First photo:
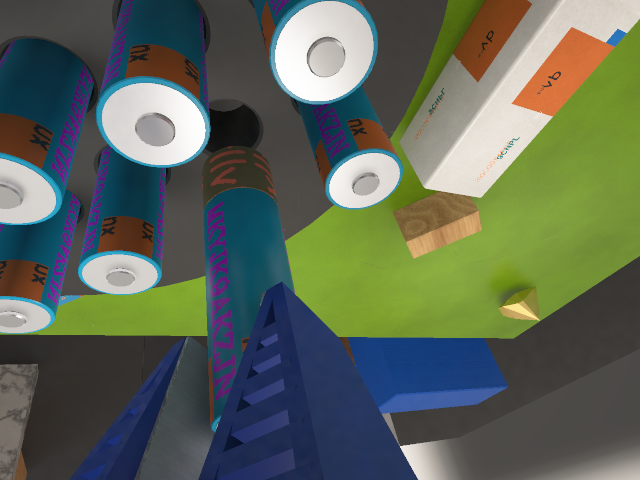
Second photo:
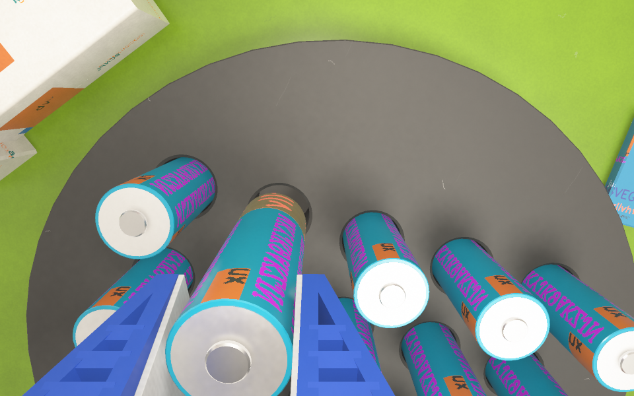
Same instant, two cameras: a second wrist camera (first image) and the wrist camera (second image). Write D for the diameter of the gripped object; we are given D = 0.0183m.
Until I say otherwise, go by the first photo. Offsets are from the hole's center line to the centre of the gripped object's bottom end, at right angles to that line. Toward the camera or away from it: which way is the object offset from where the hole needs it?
Away

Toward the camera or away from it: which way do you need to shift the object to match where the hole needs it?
Toward

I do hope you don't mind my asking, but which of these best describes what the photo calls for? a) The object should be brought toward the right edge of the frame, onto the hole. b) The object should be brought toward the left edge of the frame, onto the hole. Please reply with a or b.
b

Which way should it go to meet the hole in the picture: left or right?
Left
